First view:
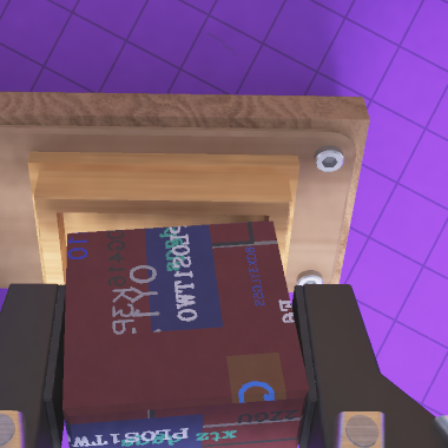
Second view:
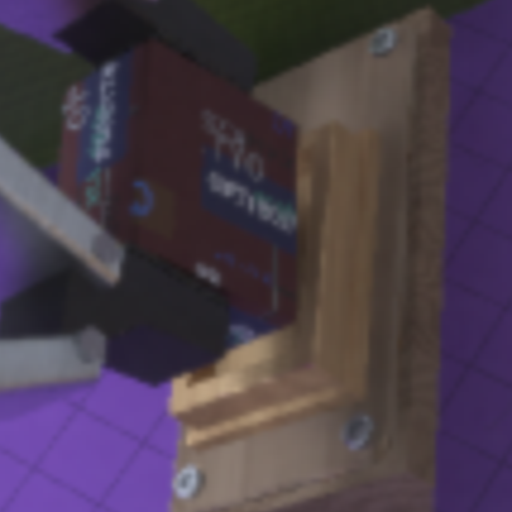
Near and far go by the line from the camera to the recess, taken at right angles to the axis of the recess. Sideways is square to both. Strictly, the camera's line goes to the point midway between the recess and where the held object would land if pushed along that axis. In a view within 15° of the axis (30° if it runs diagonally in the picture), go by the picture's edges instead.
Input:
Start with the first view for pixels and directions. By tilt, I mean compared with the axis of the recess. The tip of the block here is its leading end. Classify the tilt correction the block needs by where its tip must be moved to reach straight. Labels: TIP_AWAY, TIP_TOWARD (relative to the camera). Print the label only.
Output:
TIP_AWAY

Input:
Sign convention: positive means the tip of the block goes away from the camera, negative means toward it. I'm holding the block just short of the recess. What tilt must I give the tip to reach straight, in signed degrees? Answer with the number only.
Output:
4

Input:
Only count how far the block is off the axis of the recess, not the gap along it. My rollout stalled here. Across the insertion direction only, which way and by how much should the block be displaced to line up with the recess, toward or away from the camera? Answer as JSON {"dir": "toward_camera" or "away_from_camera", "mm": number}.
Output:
{"dir": "away_from_camera", "mm": 7}

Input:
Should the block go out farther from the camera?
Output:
Yes

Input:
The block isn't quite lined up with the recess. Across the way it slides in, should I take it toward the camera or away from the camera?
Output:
away

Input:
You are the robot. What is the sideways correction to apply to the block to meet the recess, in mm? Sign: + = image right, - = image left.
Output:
-2 mm

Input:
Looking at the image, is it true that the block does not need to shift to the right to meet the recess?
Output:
Yes

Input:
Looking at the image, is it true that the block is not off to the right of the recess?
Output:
No

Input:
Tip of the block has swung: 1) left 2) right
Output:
1

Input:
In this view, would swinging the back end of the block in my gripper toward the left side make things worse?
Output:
No
